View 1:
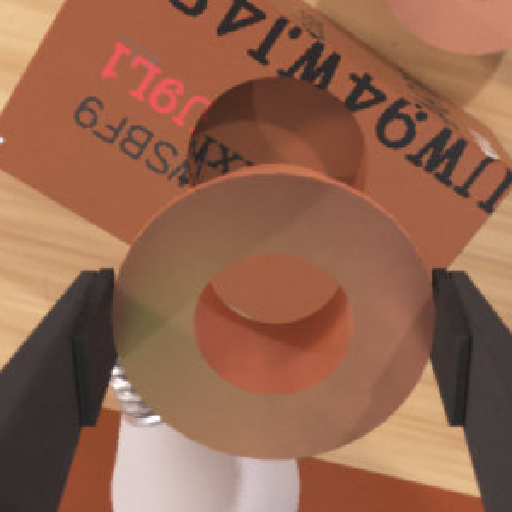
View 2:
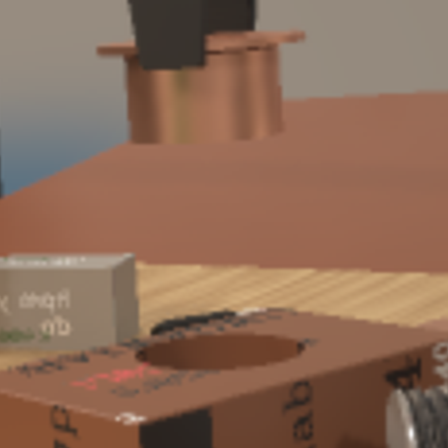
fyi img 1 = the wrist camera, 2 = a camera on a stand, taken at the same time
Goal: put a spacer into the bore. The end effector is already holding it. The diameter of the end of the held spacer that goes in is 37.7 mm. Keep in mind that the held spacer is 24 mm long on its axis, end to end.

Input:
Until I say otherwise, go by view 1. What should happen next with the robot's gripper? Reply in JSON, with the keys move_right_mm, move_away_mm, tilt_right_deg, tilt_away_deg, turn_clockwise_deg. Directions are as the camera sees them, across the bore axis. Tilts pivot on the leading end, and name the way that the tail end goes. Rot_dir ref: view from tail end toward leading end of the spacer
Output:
{"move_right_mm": 0.0, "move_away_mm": 0.2, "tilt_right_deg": 0, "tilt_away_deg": 0, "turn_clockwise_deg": 0}
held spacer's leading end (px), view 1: (275, 262)
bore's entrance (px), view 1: (277, 165)
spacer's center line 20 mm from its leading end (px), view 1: (273, 314)
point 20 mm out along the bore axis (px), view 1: (276, 195)
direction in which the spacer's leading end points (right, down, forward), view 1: [0.00, -0.38, 0.92]
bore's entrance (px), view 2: (219, 351)
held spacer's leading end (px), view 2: (206, 136)
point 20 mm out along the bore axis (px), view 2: (214, 272)
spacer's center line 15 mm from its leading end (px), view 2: (202, 74)
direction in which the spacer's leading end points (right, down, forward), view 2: [0.08, 0.99, 0.13]
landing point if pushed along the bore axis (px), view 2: (218, 351)
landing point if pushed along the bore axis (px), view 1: (277, 164)
